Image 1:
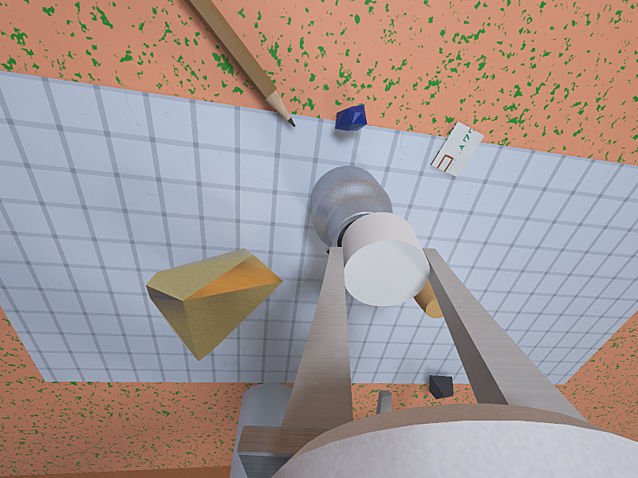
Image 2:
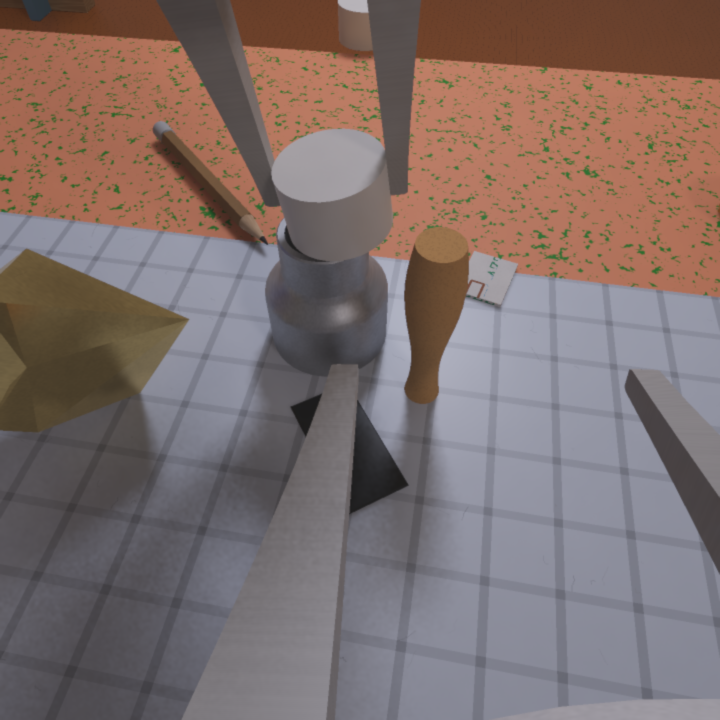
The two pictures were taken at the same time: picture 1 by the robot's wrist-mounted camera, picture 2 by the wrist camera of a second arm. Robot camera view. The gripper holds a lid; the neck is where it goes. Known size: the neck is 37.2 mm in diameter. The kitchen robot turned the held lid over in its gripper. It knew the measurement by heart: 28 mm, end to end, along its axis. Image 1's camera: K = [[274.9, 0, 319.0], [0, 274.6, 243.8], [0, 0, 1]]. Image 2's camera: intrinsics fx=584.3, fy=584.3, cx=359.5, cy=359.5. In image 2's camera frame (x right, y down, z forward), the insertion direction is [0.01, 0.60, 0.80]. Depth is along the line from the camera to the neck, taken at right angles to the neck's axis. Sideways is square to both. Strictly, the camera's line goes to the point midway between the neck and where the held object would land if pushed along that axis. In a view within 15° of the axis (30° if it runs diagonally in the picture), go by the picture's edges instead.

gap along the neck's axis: 4 mm
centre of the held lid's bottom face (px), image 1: [377, 244]
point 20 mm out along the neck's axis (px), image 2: [319, 188]
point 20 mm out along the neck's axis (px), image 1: [371, 261]
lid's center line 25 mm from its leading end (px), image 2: [329, 170]
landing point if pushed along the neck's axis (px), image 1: [376, 241]
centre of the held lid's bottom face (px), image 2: [341, 223]
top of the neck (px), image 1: [363, 241]
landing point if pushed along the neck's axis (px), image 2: [341, 231]
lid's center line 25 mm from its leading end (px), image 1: [384, 272]
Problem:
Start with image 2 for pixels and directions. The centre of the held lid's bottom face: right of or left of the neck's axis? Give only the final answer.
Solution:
right
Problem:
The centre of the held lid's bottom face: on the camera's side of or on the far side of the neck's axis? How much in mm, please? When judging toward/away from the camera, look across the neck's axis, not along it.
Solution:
camera's side, 1 mm
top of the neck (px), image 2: [322, 230]
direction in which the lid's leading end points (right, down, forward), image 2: [0.13, 0.57, 0.81]
